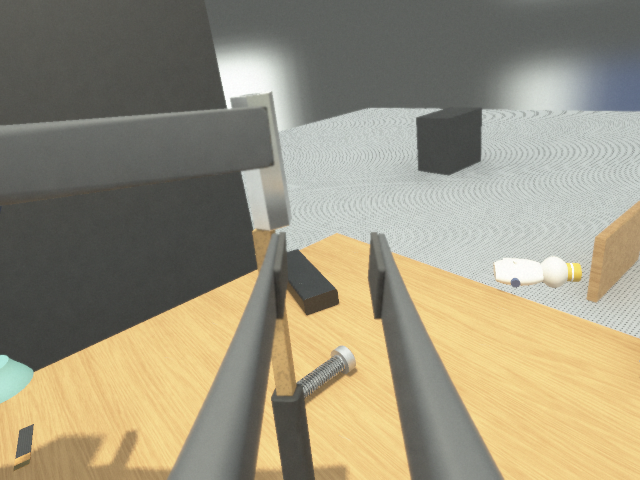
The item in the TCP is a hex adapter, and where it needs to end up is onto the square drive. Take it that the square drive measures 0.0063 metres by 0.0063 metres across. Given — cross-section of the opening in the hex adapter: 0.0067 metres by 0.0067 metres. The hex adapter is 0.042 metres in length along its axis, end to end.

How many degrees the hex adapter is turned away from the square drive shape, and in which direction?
5.6° counterclockwise
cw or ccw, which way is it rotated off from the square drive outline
ccw
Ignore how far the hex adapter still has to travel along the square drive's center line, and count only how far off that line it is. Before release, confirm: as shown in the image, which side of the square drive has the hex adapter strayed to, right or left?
Right
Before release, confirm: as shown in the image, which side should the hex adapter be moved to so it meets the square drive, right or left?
Left
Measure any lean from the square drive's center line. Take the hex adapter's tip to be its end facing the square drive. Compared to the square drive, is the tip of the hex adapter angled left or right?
Right.
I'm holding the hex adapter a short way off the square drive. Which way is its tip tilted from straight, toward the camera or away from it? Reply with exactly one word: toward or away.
away
